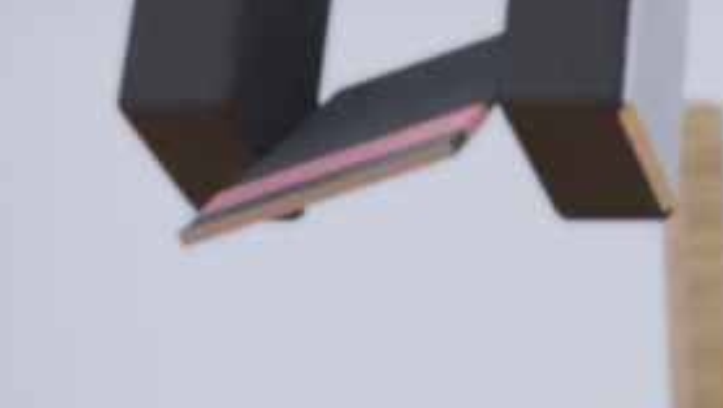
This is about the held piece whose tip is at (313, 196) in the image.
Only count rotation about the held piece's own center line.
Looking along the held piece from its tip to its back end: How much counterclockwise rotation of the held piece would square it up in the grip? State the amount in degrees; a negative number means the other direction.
-18
